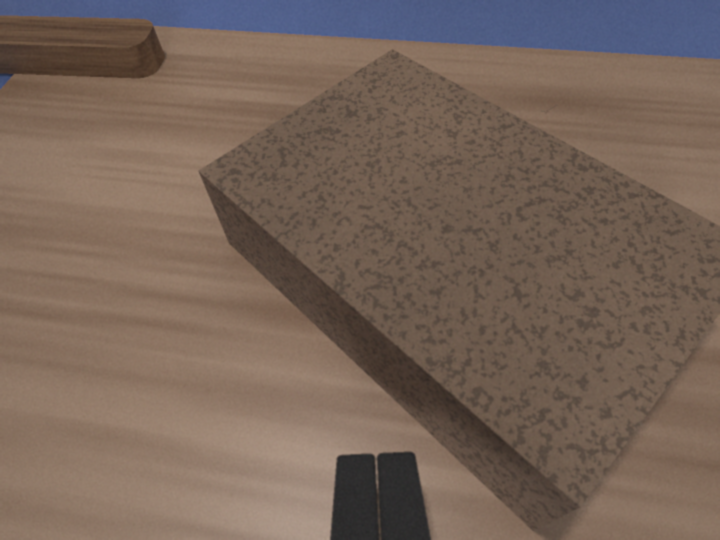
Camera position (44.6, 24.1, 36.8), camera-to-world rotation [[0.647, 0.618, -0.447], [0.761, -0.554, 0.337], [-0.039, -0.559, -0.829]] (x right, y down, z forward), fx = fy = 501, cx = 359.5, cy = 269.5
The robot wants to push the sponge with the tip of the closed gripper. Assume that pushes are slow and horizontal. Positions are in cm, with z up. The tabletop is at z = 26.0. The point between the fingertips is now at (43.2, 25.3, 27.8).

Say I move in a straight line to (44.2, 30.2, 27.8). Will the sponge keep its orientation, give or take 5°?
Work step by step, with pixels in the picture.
The push goes from (376, 475) to (603, 342).
In the picture, it goes mostly right.
The center of mass is at (449, 246). Projected to the push's height, it's at (451, 236).
The push's line passes below the center of mass.
Pushing right, below the center of mass, turns it counterclockwise.
Answer: No

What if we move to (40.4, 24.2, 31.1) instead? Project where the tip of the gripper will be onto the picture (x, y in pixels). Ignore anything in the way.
(177, 314)

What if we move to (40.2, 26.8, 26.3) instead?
(340, 342)
